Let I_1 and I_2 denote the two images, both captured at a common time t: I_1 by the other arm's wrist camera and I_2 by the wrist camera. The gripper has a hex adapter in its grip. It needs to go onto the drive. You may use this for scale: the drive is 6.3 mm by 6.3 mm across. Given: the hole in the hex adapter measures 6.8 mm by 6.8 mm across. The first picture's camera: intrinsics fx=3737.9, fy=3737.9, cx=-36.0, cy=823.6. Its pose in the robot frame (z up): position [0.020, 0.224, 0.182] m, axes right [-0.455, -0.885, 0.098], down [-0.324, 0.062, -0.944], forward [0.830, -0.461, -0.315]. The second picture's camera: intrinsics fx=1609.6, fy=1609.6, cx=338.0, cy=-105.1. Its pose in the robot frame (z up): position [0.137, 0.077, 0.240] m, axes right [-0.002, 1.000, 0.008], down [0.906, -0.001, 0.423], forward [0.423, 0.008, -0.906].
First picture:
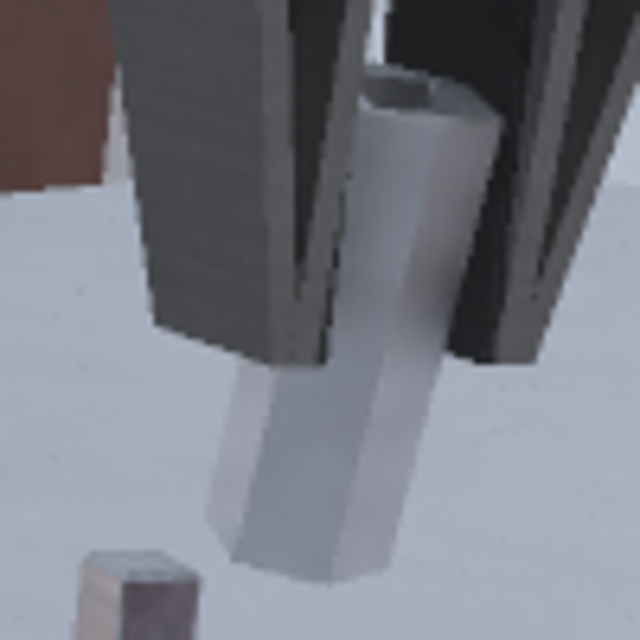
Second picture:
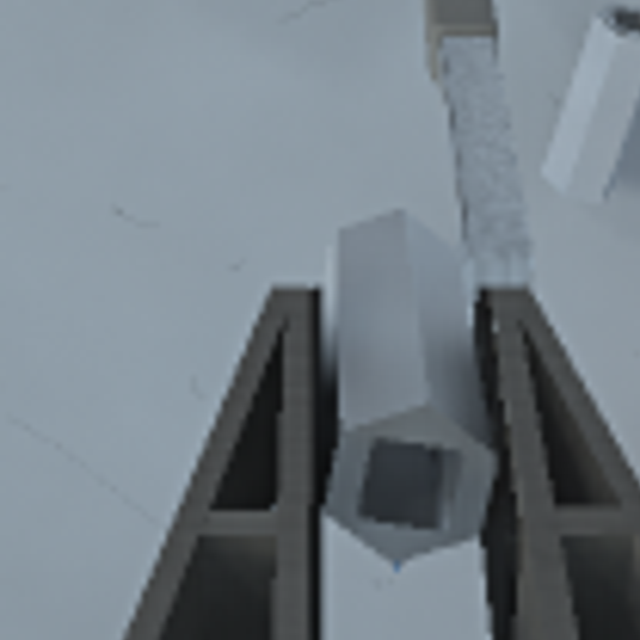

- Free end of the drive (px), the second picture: (499, 286)
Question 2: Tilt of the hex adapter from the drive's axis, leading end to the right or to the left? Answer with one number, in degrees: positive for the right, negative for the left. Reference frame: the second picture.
-2
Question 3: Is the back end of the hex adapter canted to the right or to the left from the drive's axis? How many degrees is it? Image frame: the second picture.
2° right
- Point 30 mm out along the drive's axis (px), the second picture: (538, 538)
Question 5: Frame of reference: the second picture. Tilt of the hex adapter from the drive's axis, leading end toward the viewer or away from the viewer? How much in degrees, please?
11° away
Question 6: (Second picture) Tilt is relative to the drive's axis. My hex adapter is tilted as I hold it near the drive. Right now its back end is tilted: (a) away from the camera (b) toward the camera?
b
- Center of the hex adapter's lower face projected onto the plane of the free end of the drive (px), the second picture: (388, 263)
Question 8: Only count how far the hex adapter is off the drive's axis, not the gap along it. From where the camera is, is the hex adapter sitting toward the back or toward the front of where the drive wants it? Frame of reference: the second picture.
front
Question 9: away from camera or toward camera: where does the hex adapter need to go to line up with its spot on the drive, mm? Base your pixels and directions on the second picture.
away from camera, 4 mm
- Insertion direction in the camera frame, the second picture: [-0.01, -0.42, 0.91]
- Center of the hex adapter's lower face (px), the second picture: (388, 272)
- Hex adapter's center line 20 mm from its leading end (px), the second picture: (400, 389)
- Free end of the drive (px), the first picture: (142, 560)
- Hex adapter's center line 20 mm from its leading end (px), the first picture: (359, 278)
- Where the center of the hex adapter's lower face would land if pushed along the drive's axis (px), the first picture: (292, 565)
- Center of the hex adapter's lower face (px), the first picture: (294, 546)
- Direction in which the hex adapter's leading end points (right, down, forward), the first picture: [-0.18, 0.86, 0.47]
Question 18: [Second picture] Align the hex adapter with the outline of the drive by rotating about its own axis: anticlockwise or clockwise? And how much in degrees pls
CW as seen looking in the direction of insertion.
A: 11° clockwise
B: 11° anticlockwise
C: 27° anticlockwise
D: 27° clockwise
B
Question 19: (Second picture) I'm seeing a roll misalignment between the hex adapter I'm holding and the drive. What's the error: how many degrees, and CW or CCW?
11° CW
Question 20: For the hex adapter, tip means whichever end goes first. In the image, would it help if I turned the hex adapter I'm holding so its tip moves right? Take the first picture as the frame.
Yes
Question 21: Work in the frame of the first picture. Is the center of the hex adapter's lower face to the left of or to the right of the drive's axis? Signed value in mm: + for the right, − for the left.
10
